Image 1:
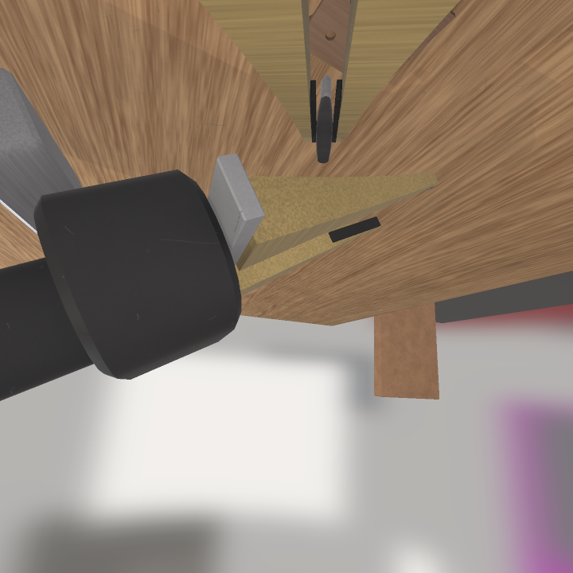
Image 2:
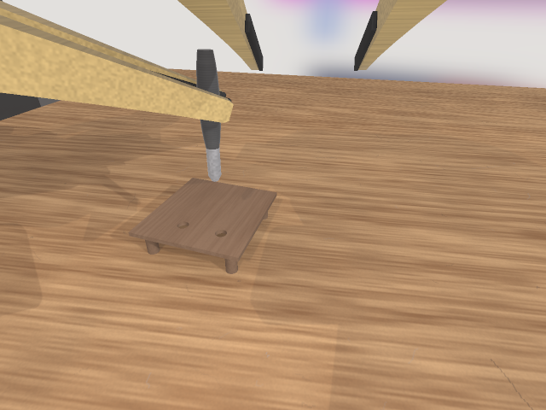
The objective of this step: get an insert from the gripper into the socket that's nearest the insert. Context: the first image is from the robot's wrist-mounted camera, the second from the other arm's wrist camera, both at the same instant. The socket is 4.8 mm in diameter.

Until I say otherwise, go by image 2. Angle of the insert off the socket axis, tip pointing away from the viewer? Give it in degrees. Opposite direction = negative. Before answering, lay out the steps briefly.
Tip at (215, 180)
30 mm back along its center line: (208, 94)
If it were straight, that would be at (208, 94)
The difference has a component of 0.0 px toward the viewer
At about 0.72 px/mm, that's 0.0 / 0.72 = 0.0 mm
Its back end leans asin(0.0 / 30) = 0° that way
Answer: 0
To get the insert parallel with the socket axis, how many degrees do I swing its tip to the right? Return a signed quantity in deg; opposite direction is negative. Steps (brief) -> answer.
Tip at (215, 180)
30 mm back along its center line: (208, 94)
If it were straight, that would be at (208, 94)
The difference has a component of 0.0 px to the left
At about 3.28 px/mm, that's 0.0 / 3.28 = 0.0 mm
Its back end leans asin(0.0 / 30) = 0° that way
Answer: 0
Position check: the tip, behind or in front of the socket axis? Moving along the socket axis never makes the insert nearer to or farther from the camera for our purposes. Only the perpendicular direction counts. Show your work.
Image 2: tip at (215, 180), socket at (221, 233)
Image 1: tip at (326, 77), socket at (330, 35)
Let g be the gap along the axis, d the offset away from image 2's camera, and s the offset to the right in image 2
s ≈ -0.7 mm
In image 2 it looks 19.3 mm out along the axis: 0.8 g + 0.6 d = 19.3
In image 1 it looks -1.0 mm across the axis (right is positive): 0.99 d - 0.13 s = -1.0
Solving: g = 25.0 mm, d = -1.1 mm
Answer: In front
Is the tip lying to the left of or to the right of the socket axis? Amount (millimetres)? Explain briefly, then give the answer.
Tip at (215, 180), socket at (221, 233)
Gap along the axis ≈ 25.0 mm
Pushed straight in, it lands at (219, 235)
Its miss has a component of 1.7 px to the left
Scale that way ≈ 2.49 px/mm
Offset = 1.7 / 2.49 = 0.7 mm
Answer: Left, 0.7 mm
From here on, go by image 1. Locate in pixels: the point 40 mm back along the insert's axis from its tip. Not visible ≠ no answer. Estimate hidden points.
(323, 155)
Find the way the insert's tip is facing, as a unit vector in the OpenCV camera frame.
[0.06, -0.97, 0.25]
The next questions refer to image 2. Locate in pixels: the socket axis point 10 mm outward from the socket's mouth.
(219, 212)
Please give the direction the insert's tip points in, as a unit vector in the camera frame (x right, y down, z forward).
[-0.03, 0.85, 0.53]
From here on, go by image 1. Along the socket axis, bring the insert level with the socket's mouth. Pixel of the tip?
(328, 33)
